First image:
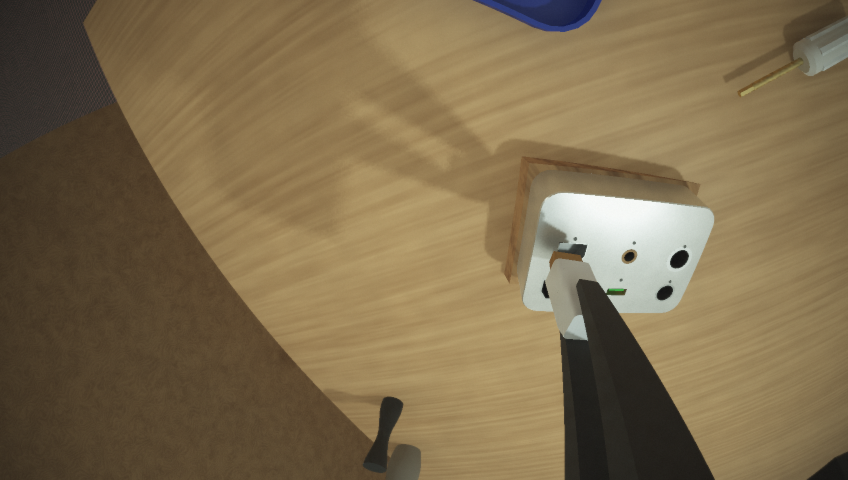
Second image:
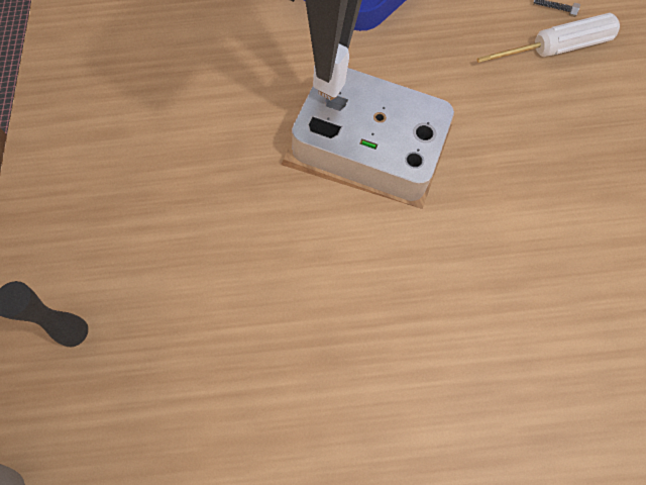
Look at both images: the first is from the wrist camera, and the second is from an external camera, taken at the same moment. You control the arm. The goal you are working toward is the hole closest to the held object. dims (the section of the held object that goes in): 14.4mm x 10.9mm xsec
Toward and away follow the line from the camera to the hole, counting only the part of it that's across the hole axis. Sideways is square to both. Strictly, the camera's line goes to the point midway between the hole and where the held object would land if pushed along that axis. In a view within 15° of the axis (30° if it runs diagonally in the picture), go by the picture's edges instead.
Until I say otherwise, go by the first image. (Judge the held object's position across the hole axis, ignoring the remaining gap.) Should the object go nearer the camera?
No
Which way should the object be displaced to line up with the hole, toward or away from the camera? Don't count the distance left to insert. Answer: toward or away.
away
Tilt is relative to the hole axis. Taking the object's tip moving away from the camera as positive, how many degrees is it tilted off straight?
-4°
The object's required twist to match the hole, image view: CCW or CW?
CCW
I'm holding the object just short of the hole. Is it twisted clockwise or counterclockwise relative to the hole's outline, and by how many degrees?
Clockwise, 8 degrees.
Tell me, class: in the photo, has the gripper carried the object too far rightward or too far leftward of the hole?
It has carried it too far leftward.
